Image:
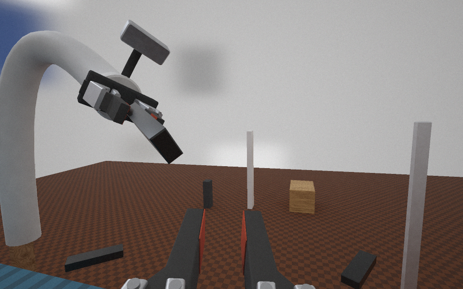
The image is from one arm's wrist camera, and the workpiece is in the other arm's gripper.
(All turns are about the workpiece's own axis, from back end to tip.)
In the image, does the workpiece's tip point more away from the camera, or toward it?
toward
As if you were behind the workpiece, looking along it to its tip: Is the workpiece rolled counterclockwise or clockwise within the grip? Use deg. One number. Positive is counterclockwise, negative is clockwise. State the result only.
+31
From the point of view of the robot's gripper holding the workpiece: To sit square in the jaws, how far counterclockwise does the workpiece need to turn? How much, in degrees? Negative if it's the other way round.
-31
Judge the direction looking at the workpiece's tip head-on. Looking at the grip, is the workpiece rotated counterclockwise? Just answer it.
no
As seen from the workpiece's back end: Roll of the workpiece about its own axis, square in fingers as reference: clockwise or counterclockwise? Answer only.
counterclockwise
